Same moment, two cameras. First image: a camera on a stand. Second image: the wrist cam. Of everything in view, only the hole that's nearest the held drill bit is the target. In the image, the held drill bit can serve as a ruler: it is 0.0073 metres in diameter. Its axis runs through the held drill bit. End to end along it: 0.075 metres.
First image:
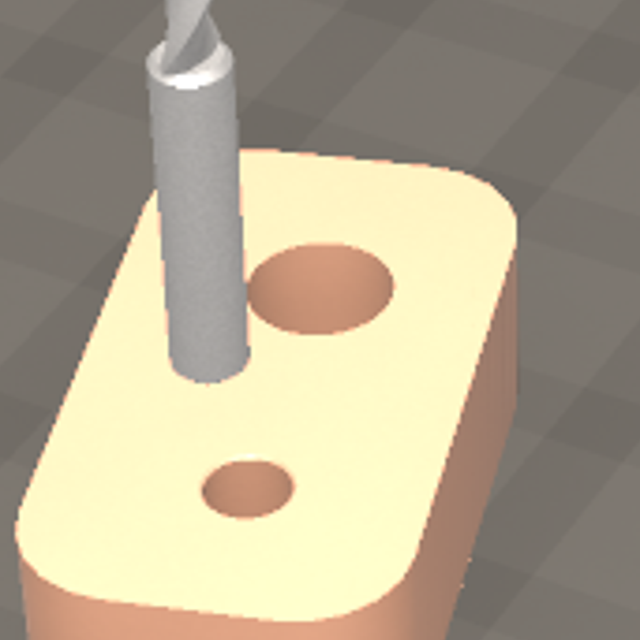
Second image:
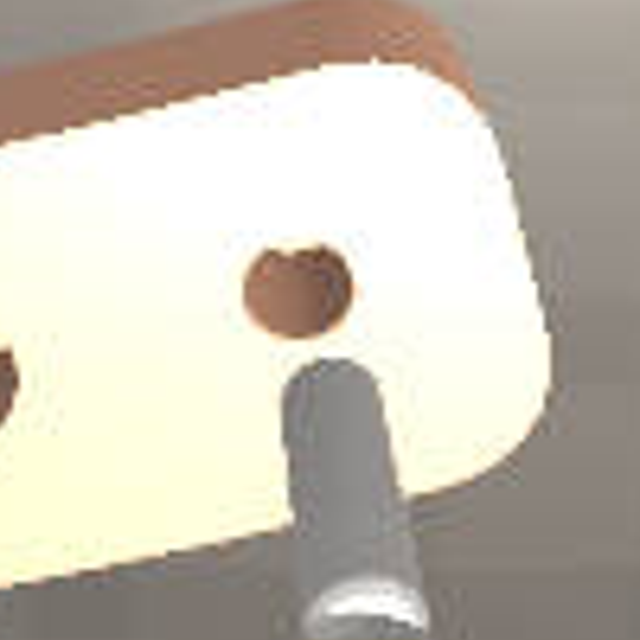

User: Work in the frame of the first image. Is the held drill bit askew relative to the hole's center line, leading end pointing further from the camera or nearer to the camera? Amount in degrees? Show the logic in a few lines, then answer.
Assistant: Leading end at (210, 363)
30 mm back along its center line: (191, 90)
If it were straight, that would be at (190, 86)
The difference has a component of 4.0 px nearer to the camera
At about 6.94 px/mm, that's 4.0 / 6.94 = 0.6 mm
Its back end leans asin(0.6 / 30) = 1° that way, so its leading end points further from the camera
So: Further, 1°
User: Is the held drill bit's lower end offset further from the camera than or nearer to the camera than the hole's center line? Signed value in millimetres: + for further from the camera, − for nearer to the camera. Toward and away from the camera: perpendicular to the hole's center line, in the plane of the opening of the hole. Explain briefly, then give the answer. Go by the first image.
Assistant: The first image: leading end at (210, 363), hole at (247, 486)
The second image: leading end at (330, 398), hole at (298, 291)
Let g be the gap along the axis, d the offset away from the first image's camera, and s the offset to the right in the first image
s ≈ -2.7 mm
In the first image it looks 11.3 mm out along the axis: 0.76 g + 0.65 d = 11.3
In the second image it looks 1.5 mm across the axis (right is positive): -0.9 d - 0.43 s = 1.5
Solving: g = 15.2 mm, d = -0.4 mm
So: -0.4
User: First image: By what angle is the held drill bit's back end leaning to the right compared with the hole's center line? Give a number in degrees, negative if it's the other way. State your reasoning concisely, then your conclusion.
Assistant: Leading end at (210, 363)
30 mm back along its center line: (191, 90)
If it were straight, that would be at (190, 86)
The difference has a component of 1.2 px to the right
At about 11.79 px/mm, that's 1.2 / 11.79 = 0.1 mm
Its back end leans asin(0.1 / 30) = 0° that way
So: 0
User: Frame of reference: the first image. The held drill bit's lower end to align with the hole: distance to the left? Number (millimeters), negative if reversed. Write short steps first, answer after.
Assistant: Leading end at (210, 363), hole at (247, 486)
Gap along the axis ≈ 15.2 mm
Pushed straight in, it lands at (219, 491)
Its miss has a component of 28.6 px to the left
Scale that way ≈ 10.8 px/mm
Offset = 28.6 / 10.8 = 2.6 mm
So: -2.6
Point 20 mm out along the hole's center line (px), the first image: (236, 316)
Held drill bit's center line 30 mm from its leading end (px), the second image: (362, 604)
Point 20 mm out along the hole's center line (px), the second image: (309, 402)
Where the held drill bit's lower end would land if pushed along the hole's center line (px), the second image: (320, 315)
